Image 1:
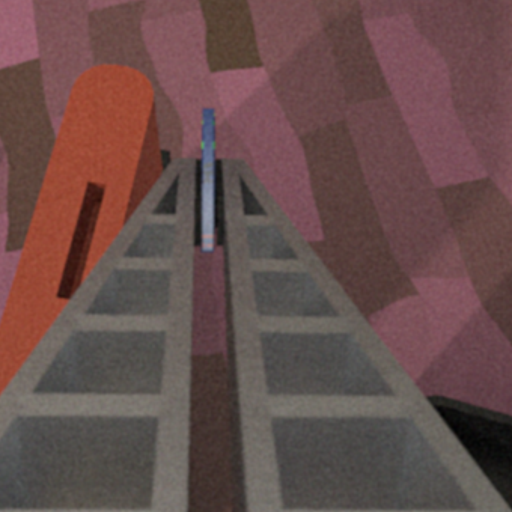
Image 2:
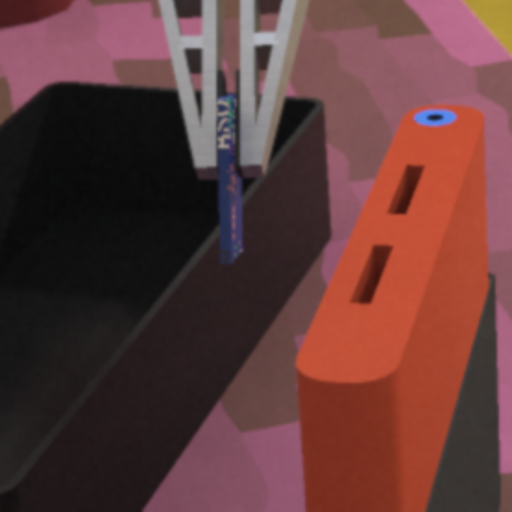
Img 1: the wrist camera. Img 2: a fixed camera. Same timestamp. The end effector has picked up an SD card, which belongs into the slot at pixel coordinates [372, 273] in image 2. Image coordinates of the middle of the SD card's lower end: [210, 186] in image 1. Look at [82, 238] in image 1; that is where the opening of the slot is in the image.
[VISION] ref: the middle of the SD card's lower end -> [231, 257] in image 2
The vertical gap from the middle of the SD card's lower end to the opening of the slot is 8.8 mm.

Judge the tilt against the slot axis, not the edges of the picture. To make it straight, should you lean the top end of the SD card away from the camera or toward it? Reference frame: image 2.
toward

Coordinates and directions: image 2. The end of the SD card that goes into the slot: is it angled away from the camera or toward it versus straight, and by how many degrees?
Toward the camera, 20°

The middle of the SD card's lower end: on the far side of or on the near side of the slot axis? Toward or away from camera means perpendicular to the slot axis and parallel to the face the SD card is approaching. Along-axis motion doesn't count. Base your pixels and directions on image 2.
Near side

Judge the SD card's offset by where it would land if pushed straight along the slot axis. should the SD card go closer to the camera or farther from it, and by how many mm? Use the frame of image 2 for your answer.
farther from the camera, 6.6 mm
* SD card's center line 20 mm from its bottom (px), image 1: [208, 182]

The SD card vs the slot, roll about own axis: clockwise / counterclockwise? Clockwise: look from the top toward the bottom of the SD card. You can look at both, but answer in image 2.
Counterclockwise

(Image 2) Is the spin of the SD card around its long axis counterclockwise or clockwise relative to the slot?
Counterclockwise
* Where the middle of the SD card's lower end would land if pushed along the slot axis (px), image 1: [209, 201]
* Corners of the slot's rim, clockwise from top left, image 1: [87, 181], [106, 184], [76, 300], [55, 297]
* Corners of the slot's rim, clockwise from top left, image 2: [373, 244], [393, 245], [370, 304], [349, 303]
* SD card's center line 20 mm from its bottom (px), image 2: [229, 156]
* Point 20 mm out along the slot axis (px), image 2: [367, 183]

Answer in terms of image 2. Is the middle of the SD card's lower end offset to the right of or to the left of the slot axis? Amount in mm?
27.9 mm left
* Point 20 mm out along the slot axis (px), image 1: [67, 205]

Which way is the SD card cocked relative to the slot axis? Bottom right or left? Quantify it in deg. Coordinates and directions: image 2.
3° left

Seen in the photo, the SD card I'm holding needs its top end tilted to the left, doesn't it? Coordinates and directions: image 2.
Yes
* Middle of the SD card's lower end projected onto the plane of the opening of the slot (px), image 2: [235, 297]
